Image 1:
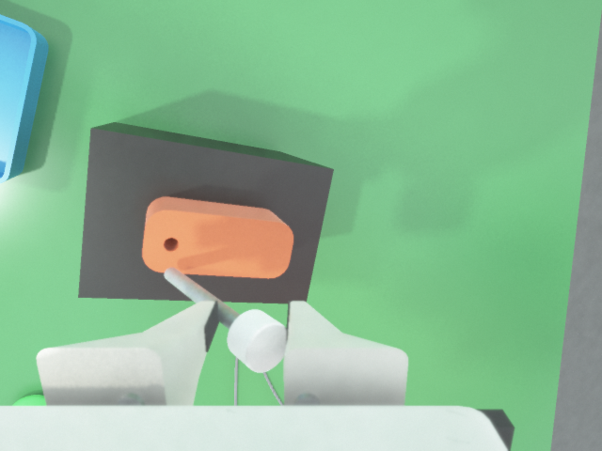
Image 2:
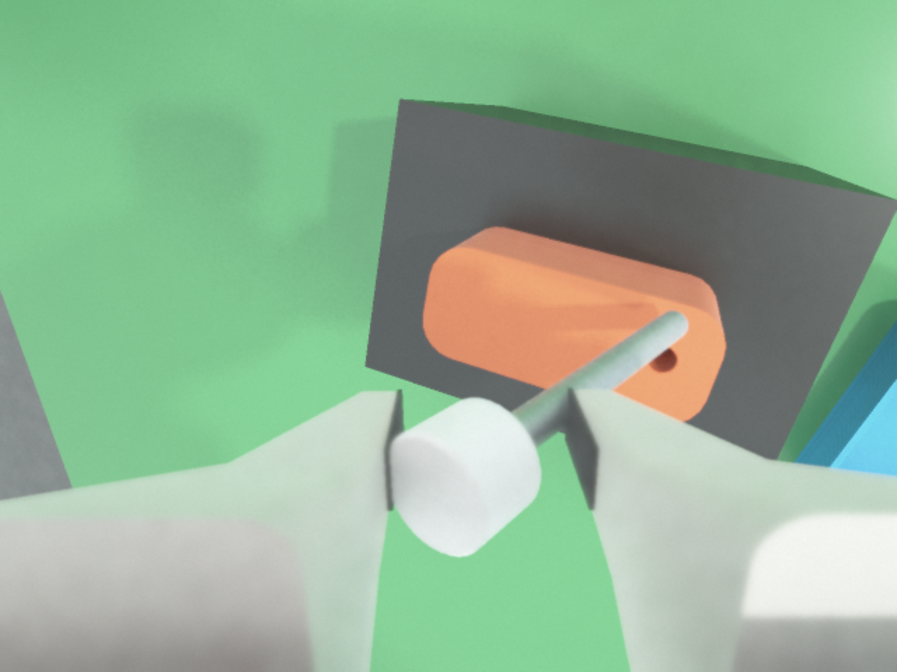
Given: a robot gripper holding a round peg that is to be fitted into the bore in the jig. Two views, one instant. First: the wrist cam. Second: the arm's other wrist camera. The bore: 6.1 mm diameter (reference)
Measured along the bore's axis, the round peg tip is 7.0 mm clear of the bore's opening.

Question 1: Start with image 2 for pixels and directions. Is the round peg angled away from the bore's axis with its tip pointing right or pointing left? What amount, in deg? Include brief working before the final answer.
Tip at [673, 324]
50 mm back along its center line: [536, 421]
If it were straight, that would be at [671, 451]
The difference has a component of 138.4 px left
At about 7.98 px/mm, that's 138.4 / 7.98 = 17.3 mm
Its back end leans asin(17.3 / 50) = 20° that way, so its tip points right
Answer: 20° right
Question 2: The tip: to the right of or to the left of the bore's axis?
Right
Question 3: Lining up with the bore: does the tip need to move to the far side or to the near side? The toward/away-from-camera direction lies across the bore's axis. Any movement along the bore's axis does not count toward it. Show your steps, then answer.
Image 2: tip at [673, 324], bore at [661, 359]
Image 1: tip at [171, 273], bore at [171, 244]
Let g be the gap along the axis, d the offset away from image 2's camera, and s the offset to the right in image 2
s ≈ 1.9 mm
In image 2 it looks -7.1 mm out along the axis: 0.36 g + 0.93 d - 0.02 s = -7.1
In image 1 it looks 12.1 mm out along the axis: 0.31 g - 0.95 d + 0.06 s = 12.1
Solving: g = 7.0 mm, d = -10.3 mm
Answer: Far side
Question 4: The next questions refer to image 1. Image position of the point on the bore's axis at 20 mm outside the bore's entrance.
[172, 260]
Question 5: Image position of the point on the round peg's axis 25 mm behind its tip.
[197, 293]
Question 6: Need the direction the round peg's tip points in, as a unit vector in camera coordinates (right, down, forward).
[-0.63, -0.21, 0.74]
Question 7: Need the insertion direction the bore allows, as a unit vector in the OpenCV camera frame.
[-0.33, -0.26, 0.91]
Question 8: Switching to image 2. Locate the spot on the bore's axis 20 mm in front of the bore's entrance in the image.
[659, 399]
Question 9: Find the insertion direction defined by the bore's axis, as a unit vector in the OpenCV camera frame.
[0.34, -0.33, 0.88]
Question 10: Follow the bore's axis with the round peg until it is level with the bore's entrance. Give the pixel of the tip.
[673, 313]
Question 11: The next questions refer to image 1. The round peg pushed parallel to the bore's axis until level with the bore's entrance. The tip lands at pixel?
[170, 267]
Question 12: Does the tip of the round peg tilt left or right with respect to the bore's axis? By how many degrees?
20° left
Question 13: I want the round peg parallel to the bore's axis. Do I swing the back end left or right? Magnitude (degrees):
20° left
